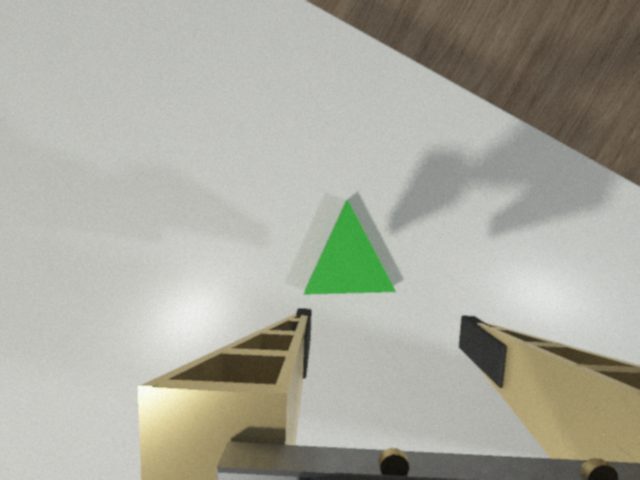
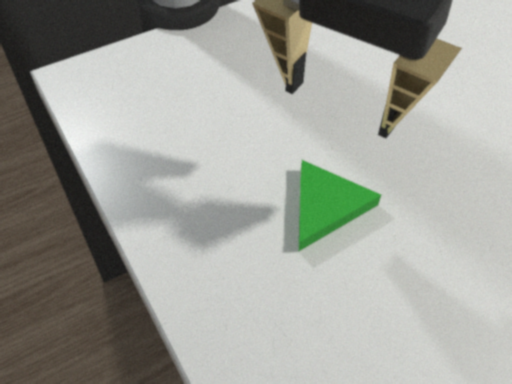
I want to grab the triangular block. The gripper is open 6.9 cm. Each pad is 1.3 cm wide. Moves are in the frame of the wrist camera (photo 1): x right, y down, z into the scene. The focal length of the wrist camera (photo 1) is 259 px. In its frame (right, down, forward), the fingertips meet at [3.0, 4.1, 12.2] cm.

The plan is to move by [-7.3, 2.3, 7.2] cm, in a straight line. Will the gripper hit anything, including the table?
No.
